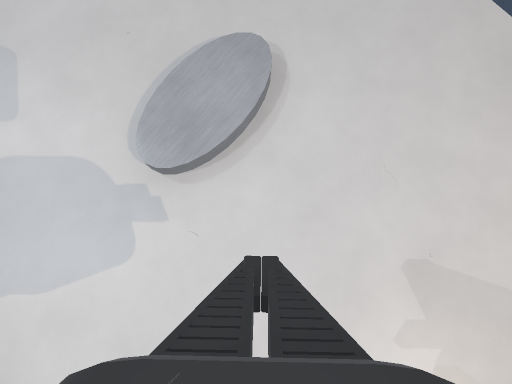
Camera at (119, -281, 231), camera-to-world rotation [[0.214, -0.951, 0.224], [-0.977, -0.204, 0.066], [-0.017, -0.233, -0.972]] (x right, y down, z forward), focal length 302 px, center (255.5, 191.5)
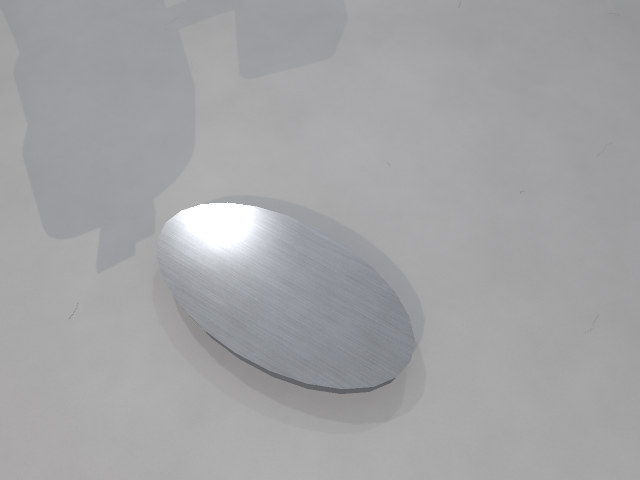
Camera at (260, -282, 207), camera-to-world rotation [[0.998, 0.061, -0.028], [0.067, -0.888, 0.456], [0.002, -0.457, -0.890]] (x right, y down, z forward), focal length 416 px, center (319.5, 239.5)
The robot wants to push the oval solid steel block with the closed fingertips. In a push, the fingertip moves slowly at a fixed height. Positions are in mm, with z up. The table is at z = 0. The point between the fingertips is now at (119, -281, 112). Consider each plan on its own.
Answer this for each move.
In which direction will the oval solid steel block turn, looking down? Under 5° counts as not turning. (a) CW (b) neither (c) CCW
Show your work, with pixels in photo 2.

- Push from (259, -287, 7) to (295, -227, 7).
Center of mass: (280, 291)
Path: (316, 465) to (397, 330)
Looking along the push, its line passes 59 mm right of the center of mass.
Pushing on the right turns it counterclockwise.
Answer: c

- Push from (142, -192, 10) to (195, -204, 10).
Center of mass: (280, 291)
Path: (108, 245) to (202, 271)
Looking along the push, its line passes 1 mm right of the center of mass.
That leaves almost no lever to turn it.
Answer: b

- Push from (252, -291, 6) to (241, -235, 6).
Center of mass: (280, 291)
Path: (297, 473) to (285, 340)
The line of the push goes through the center of mass.
That leaves almost no lever to turn it.
Answer: b
